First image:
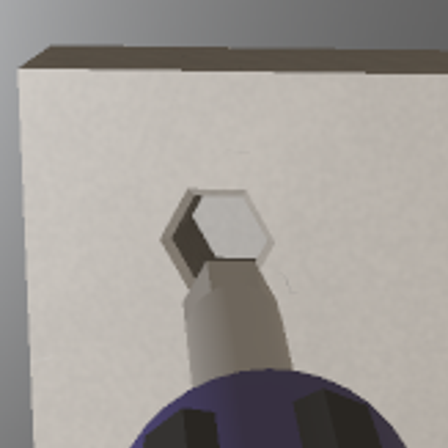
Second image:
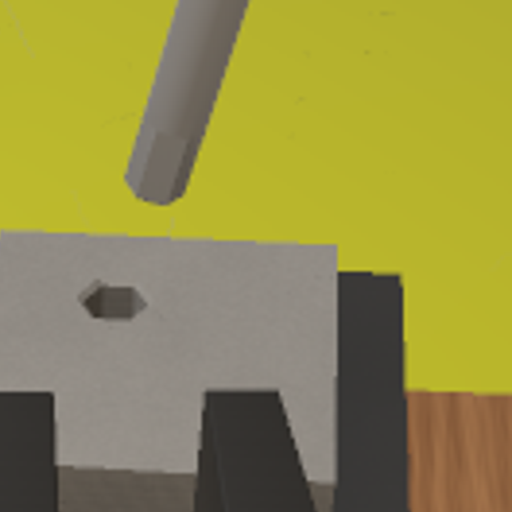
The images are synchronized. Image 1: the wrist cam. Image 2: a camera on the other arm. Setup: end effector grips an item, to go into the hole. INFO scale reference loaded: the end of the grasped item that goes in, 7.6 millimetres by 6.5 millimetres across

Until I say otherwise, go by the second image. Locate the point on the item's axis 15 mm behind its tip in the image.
[187, 82]
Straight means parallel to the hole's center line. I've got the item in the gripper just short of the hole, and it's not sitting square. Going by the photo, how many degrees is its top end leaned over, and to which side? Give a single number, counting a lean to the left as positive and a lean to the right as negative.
-14°
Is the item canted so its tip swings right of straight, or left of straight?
Left
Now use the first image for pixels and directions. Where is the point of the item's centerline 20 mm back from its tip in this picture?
[240, 368]
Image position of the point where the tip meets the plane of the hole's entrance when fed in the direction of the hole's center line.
[271, 249]
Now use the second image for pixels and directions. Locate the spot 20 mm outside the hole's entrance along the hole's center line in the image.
[114, 163]
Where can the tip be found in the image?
[153, 189]
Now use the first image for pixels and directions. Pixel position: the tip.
[229, 300]
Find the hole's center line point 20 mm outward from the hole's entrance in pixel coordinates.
[164, 299]
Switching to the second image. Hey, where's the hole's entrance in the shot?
[115, 298]
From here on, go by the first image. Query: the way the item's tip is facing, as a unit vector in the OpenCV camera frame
[-0.01, -0.44, 0.90]
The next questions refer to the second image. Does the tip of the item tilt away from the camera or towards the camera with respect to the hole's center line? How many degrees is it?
1° away
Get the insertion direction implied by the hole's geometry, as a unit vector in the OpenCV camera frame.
[0.04, 0.72, 0.70]
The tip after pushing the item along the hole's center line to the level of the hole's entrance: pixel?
[151, 303]
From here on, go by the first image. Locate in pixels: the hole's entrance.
[217, 241]
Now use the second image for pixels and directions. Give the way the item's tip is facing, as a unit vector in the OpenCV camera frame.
[-0.20, 0.68, 0.71]
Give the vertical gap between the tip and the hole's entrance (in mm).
17.0
